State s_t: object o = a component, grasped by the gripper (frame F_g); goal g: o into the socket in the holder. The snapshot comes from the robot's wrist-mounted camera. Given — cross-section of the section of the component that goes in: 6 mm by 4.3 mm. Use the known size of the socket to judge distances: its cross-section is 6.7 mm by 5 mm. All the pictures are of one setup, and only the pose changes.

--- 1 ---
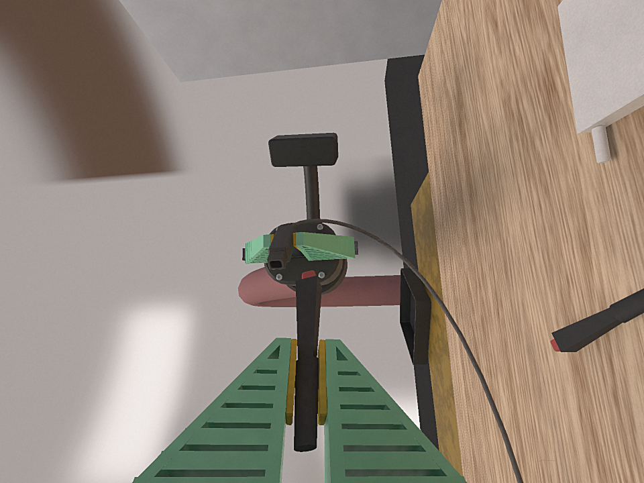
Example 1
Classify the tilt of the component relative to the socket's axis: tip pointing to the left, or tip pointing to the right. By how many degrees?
left, 6°

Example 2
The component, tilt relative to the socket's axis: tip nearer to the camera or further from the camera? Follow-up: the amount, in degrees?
further, 2°

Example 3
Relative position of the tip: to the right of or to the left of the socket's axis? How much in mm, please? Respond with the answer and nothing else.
right, 17.7 mm

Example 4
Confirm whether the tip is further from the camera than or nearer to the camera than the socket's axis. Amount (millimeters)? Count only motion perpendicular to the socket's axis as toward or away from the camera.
nearer, 16.8 mm
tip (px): (309, 274)
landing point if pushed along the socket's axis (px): (313, 249)
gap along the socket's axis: 21.5 mm

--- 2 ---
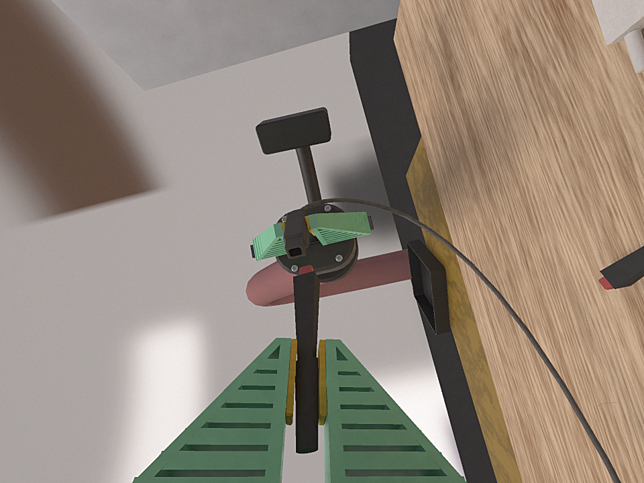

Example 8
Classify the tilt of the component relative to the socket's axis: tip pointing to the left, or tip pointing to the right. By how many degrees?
left, 1°

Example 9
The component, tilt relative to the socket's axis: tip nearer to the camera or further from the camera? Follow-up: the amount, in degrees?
nearer, 2°

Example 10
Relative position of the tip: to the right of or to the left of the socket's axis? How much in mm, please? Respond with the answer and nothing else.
right, 5.8 mm

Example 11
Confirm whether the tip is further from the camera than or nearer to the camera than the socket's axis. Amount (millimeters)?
nearer, 2.1 mm
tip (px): (306, 269)
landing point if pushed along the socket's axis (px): (306, 249)
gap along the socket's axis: 15.8 mm

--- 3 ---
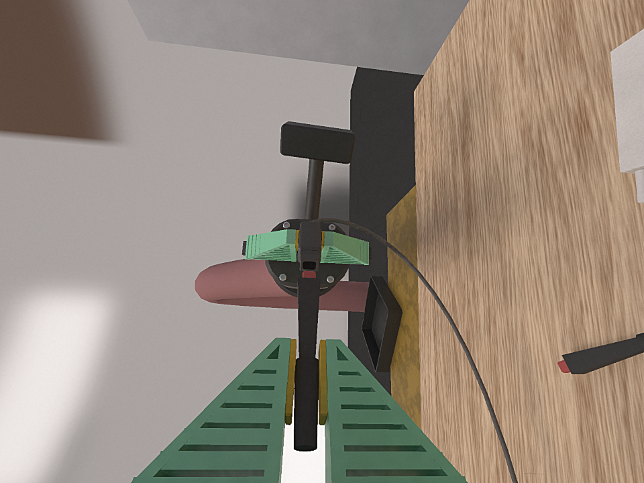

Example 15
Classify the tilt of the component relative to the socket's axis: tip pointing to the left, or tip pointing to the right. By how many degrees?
0°

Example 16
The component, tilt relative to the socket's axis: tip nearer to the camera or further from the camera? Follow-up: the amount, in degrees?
0°

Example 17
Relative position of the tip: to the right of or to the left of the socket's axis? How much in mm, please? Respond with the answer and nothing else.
0.0 mm

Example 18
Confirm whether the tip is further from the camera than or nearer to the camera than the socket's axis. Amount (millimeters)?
0.0 mm
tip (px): (309, 274)
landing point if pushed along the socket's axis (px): (309, 265)
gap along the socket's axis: 7.1 mm

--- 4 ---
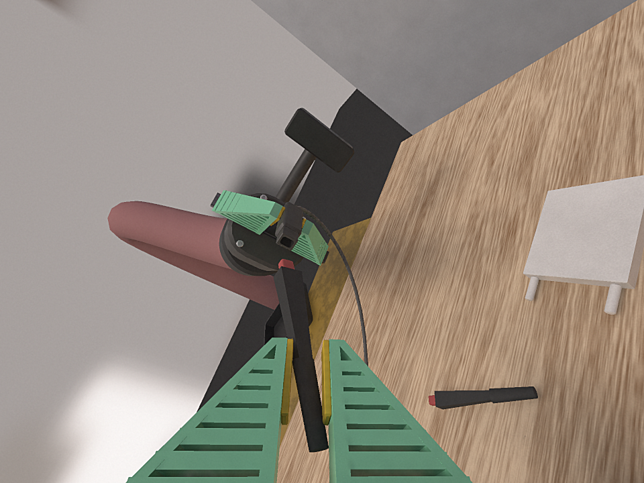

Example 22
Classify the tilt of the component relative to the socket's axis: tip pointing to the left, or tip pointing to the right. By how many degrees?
left, 13°

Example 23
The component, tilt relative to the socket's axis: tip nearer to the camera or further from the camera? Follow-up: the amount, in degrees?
nearer, 8°

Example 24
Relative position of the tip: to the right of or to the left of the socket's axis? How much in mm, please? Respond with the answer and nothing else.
right, 0.9 mm

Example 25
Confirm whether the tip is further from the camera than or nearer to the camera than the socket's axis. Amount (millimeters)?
nearer, 2.1 mm
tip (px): (285, 263)
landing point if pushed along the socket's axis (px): (289, 239)
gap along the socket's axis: 20.9 mm

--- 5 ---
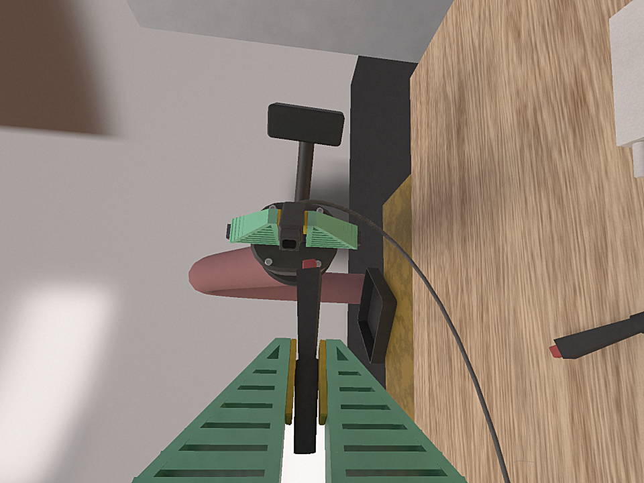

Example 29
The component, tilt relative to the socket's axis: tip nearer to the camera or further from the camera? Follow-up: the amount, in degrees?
nearer, 9°

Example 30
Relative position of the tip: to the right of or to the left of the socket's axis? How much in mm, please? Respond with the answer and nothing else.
right, 10.1 mm

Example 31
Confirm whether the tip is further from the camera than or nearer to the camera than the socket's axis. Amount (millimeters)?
further, 3.9 mm
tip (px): (309, 262)
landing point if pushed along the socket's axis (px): (310, 252)
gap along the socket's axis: 8.0 mm

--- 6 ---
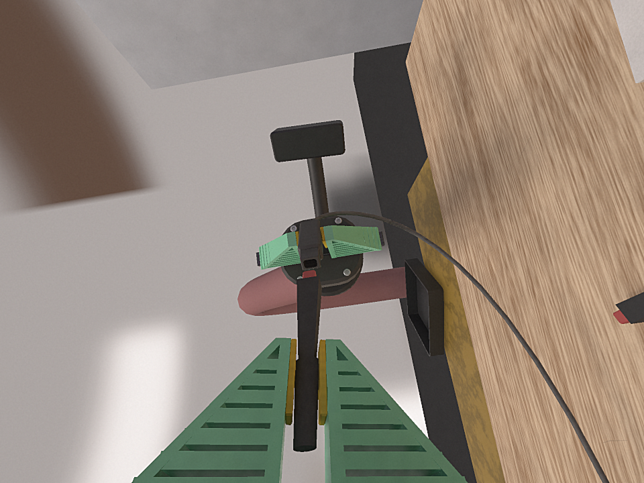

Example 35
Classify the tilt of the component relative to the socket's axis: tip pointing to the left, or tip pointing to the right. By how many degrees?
0°

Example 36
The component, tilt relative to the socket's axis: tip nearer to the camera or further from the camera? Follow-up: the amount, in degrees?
0°

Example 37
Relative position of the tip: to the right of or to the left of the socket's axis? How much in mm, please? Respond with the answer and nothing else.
left, 0.2 mm

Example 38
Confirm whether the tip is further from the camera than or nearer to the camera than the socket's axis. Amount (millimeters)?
further, 0.1 mm
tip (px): (309, 274)
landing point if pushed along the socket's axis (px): (309, 263)
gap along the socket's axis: 8.3 mm

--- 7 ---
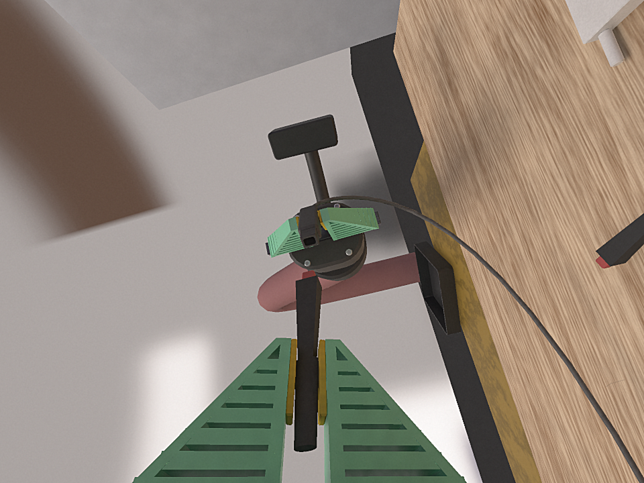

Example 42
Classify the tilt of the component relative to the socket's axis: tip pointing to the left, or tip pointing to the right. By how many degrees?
0°

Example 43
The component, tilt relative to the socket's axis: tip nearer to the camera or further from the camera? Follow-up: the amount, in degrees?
0°

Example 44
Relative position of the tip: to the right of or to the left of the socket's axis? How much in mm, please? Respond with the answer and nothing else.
0.0 mm

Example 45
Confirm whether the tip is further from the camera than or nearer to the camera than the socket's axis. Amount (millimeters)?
nearer, 0.1 mm
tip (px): (309, 274)
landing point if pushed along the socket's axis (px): (309, 241)
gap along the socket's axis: 29.9 mm

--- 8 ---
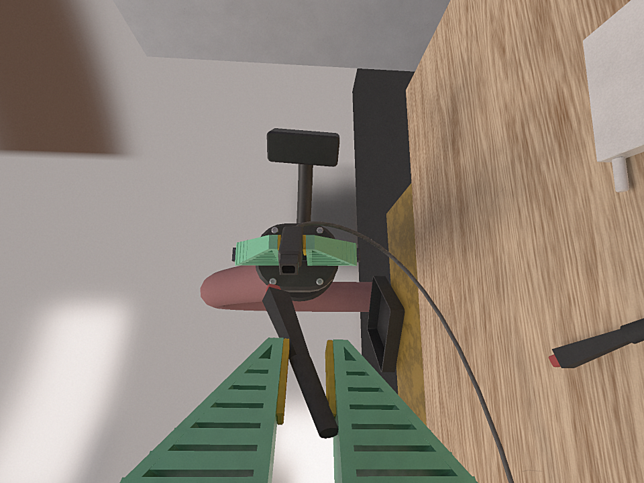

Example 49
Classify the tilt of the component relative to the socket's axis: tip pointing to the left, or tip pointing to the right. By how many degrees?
left, 18°

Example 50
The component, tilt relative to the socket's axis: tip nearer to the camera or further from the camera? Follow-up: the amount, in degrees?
further, 12°

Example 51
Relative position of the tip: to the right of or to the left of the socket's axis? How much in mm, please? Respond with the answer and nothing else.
left, 6.0 mm

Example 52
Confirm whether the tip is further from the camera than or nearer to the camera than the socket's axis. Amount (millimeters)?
further, 3.1 mm
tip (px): (272, 288)
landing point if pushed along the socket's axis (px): (275, 272)
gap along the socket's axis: 12.1 mm
